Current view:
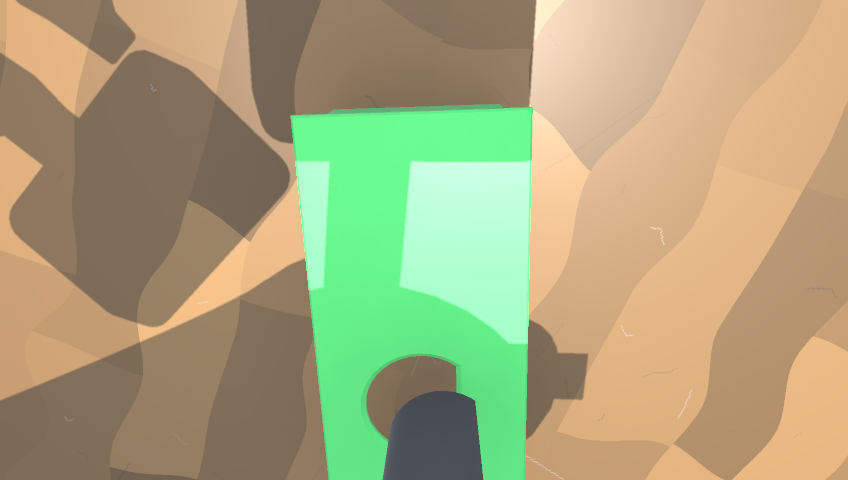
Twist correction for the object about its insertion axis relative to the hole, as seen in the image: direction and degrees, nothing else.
counterclockwise 3°
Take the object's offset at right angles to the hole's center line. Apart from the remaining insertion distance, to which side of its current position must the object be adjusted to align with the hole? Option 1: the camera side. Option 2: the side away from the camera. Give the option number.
1
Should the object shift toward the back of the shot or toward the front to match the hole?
Toward the front
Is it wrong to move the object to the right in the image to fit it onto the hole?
Yes
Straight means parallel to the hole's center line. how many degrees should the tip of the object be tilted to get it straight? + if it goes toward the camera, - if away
+4°
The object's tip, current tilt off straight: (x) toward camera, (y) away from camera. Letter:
y
